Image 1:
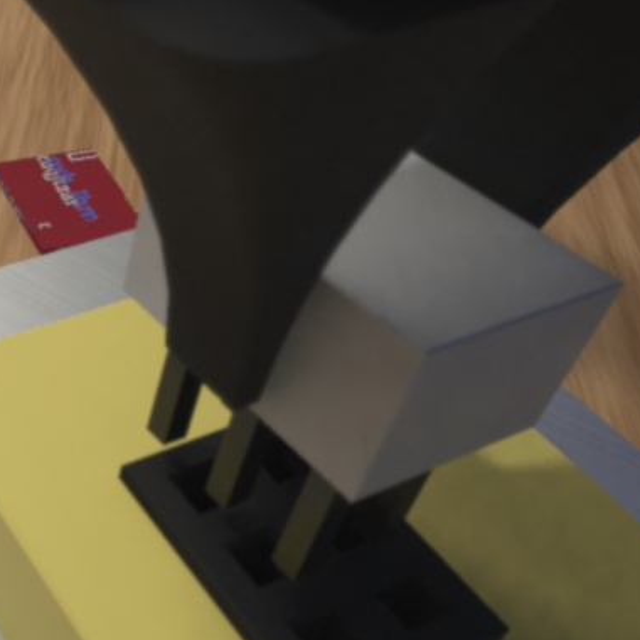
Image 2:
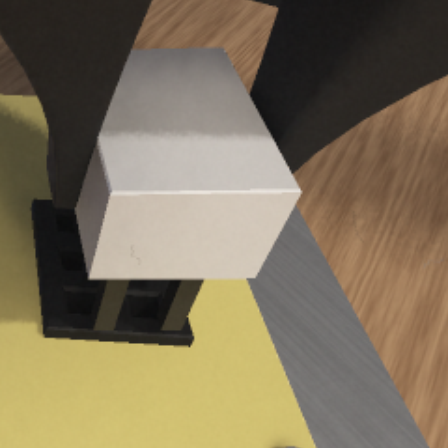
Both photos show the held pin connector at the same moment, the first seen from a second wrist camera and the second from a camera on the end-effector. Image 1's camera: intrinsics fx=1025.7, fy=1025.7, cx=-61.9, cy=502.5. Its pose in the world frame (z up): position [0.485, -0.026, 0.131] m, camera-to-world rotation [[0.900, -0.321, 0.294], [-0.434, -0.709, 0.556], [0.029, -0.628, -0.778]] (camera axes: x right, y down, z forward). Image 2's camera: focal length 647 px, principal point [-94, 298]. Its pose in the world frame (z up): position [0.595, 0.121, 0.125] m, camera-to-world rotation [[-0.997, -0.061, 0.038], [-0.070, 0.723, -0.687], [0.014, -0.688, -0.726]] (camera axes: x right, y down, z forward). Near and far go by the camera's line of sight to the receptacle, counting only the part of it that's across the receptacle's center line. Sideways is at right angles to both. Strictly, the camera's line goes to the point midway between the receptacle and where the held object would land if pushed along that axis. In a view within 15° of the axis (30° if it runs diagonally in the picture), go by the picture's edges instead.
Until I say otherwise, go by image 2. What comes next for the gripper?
Swing the held pin connector's top 5 degrees away from the camera, pivoting on its leading end. Shift the held pin connector 4.1 mm left and 6.7 mm away from the camera. Then guide it straight in.

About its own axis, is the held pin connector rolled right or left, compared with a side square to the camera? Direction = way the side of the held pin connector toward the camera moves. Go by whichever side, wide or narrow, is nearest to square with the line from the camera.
Right
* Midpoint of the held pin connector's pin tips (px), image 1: [265, 480]
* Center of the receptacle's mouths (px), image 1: [306, 540]
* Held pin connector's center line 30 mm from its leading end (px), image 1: [350, 268]
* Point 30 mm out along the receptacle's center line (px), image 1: [400, 356]
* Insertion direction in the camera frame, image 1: [-0.03, 0.63, 0.78]
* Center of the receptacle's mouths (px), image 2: [105, 260]
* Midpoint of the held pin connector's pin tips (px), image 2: [123, 273]
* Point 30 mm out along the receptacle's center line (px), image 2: [146, 133]
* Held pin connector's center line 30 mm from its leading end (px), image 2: [162, 147]
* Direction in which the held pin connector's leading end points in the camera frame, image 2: [0.05, 0.64, 0.76]
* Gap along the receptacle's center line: 3.7 mm
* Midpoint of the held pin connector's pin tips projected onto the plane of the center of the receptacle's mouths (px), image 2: [118, 287]
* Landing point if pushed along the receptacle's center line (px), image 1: [257, 499]

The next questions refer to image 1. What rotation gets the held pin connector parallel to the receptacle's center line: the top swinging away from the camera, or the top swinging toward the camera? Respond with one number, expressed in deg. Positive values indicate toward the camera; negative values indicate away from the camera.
5
